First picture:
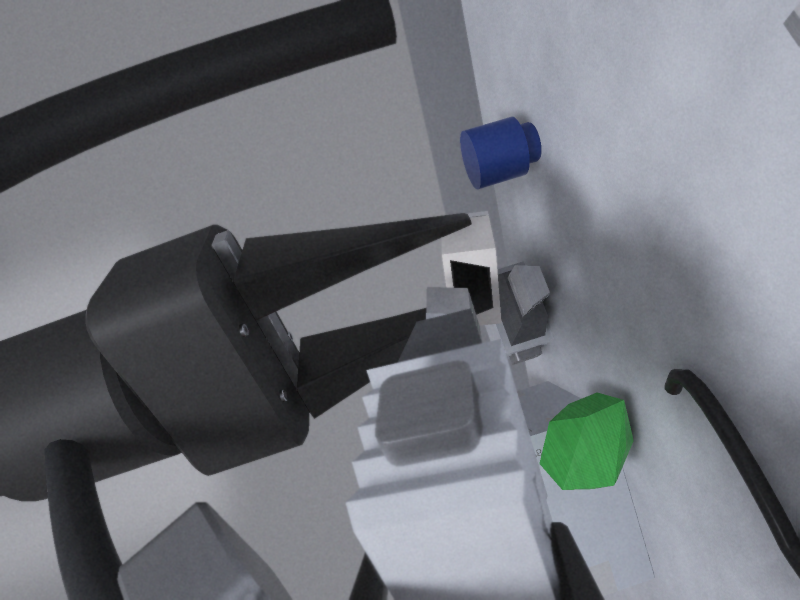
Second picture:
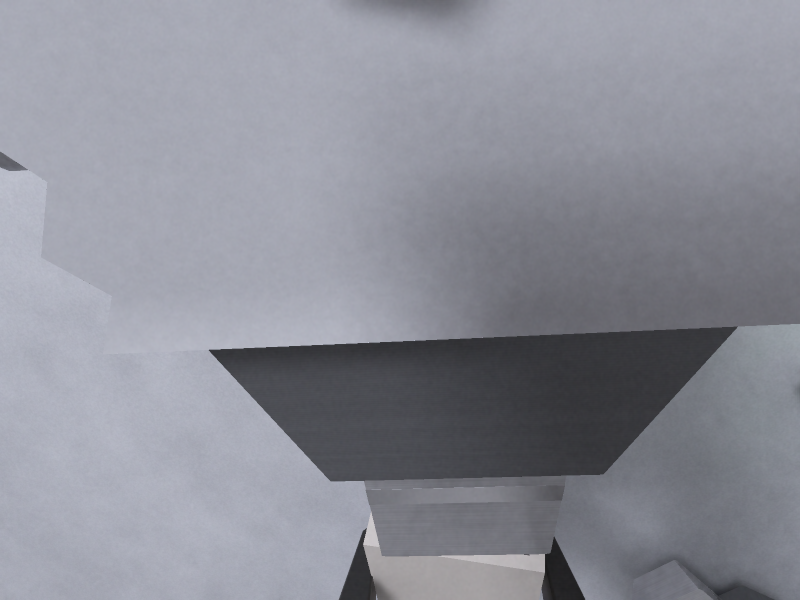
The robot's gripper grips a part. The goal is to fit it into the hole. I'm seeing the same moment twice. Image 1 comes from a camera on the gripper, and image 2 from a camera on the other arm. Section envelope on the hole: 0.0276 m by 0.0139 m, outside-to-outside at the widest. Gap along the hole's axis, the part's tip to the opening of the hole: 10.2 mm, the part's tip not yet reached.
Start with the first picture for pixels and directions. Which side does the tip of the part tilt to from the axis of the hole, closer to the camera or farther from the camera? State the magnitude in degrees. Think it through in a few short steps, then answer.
Tip at [455, 311]
50 mm back along its center line: [461, 409]
If it were straight, that would be at [462, 410]
The difference has a component of 1.0 px closer to the camera
At about 2.6 px/mm, that's 1.0 / 2.6 = 0.4 mm
Its tail end leans asin(0.4 / 50) = 0° that way
=> 0°
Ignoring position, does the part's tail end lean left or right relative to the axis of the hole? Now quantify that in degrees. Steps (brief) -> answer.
Tip at [455, 311]
50 mm back along its center line: [461, 409]
If it were straight, that would be at [462, 410]
The difference has a component of 0.5 px left
At about 3.55 px/mm, that's 0.5 / 3.55 = 0.1 mm
Its tail end leans asin(0.1 / 50) = 0° that way
=> 0°
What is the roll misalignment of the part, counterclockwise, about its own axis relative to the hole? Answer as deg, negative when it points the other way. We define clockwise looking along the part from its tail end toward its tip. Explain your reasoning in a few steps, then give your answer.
Across its tip, its midline runs from [438, 315] to [473, 307]
Matched to the hole, that would run from [438, 313] to [473, 309]
So it's rolled about 9° counterclockwise
=> 9
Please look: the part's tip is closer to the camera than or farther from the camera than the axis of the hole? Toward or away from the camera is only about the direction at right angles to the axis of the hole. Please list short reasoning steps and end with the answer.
The first picture: tip at [455, 311], hole at [472, 290]
The second picture: tip at [462, 517], hole at [457, 508]
Let g be the gap along the axis, d the offset away from the first picture's camera, and s the offset to the right in the first picture
s ≈ -6.8 mm
In the first picture it looks 6.9 mm out along the axis: 0.53 g + 0.85 d + 0.03 s = 6.9
In the second picture it looks 0.9 mm across the axis (right is positive): 0.99 d + 0.15 s = 0.9
Solving: g = 10.3 mm, d = 1.9 mm
=> Farther
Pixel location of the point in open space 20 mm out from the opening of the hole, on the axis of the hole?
[476, 321]
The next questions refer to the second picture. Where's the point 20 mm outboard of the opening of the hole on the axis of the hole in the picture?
[455, 449]
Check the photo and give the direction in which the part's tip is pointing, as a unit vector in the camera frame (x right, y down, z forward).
[0.09, 0.75, 0.66]
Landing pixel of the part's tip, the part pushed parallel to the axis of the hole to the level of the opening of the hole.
[462, 545]
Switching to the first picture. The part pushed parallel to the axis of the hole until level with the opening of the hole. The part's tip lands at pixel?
[454, 296]
